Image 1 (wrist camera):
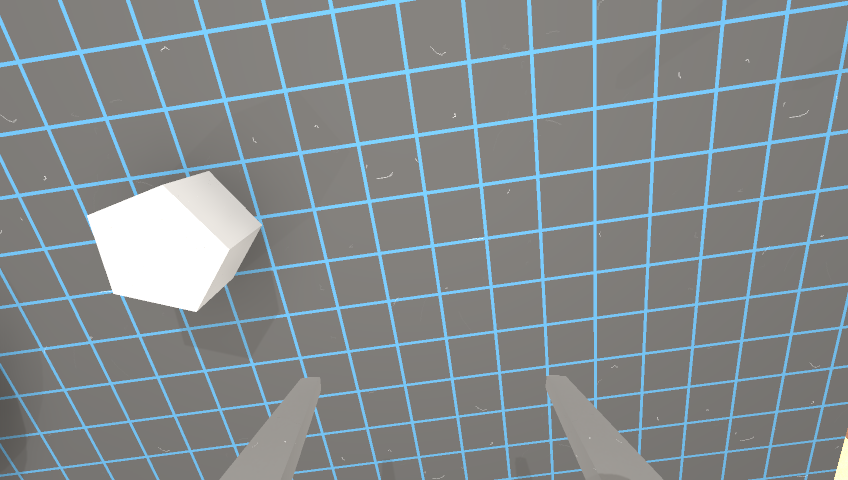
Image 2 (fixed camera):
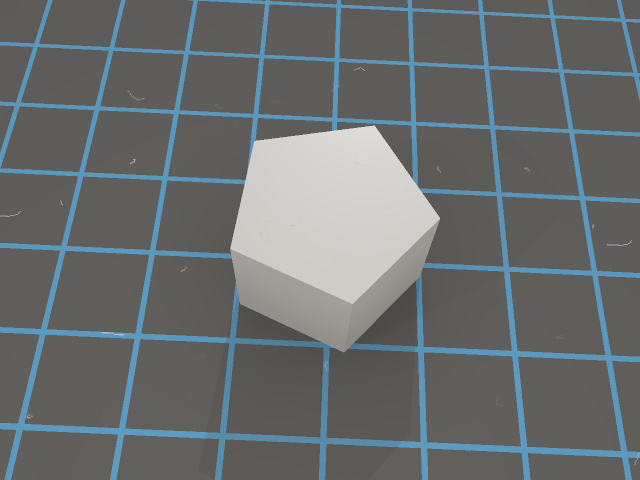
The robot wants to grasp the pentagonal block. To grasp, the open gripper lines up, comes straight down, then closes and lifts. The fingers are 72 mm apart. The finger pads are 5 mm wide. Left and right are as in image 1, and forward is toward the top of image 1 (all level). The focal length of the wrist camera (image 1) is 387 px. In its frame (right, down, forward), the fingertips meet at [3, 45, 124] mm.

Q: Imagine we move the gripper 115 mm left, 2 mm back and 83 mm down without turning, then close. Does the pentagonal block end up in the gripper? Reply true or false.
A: false
